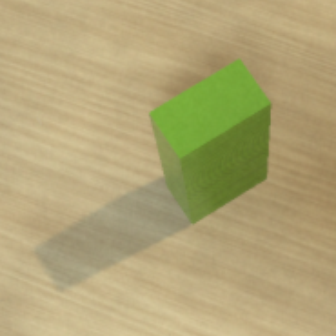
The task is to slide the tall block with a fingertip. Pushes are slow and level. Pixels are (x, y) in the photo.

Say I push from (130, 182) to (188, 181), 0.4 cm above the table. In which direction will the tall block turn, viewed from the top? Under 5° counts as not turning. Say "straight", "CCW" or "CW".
straight
